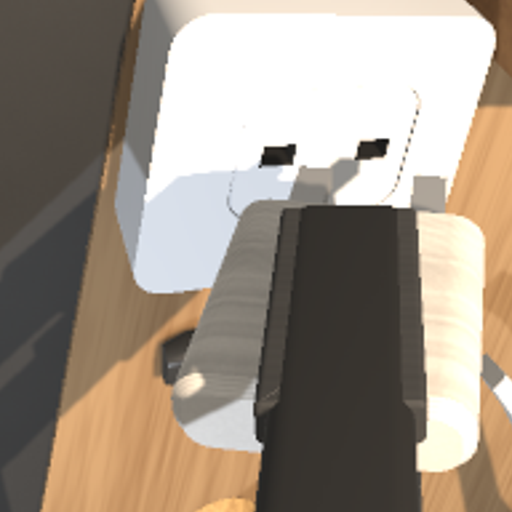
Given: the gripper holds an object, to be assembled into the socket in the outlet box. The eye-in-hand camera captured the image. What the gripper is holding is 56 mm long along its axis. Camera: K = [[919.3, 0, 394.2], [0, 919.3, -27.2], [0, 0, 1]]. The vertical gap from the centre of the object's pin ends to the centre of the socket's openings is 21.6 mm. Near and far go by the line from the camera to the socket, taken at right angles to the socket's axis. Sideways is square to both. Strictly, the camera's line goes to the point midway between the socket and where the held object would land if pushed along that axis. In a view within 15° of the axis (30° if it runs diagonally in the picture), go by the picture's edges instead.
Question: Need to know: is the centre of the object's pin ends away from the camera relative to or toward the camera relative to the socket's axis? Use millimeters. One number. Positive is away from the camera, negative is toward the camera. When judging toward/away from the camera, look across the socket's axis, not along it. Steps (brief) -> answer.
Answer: Tip at (373, 178), socket at (326, 152)
Gap along the axis ≈ 21.6 mm
Pushed straight in, it lands at (332, 115)
Its miss has a component of 27.9 px toward the camera
Scale that way ≈ 3.51 px/mm
Offset = 27.9 / 3.51 = 7.9 mm
Answer: -7.9

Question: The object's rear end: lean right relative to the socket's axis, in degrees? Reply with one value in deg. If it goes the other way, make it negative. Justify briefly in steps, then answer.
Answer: Tip at (373, 178)
10 mm back along its center line: (366, 212)
If it were straight, that would be at (395, 211)
The difference has a component of 25.3 px left
At about 5.56 px/mm, that's 25.3 / 5.56 = 4.6 mm
Its rear end leans asin(4.6 / 10) = 27° that way, so its tip points right
Answer: -27

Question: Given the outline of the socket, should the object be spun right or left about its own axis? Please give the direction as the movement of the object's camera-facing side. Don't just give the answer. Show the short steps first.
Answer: Across its tip, its midline runs from (300, 172) to (447, 184)
Matched to the socket, that would run from (302, 158) to (444, 197)
So it's rolled about 14° left
Answer: Right

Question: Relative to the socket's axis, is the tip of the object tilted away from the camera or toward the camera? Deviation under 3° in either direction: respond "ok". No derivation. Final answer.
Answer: Away

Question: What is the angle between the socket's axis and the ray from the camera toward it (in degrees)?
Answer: 43°

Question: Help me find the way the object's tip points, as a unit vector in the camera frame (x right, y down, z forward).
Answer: [0.11, -0.43, 0.90]

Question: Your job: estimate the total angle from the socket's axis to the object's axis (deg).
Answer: 31°
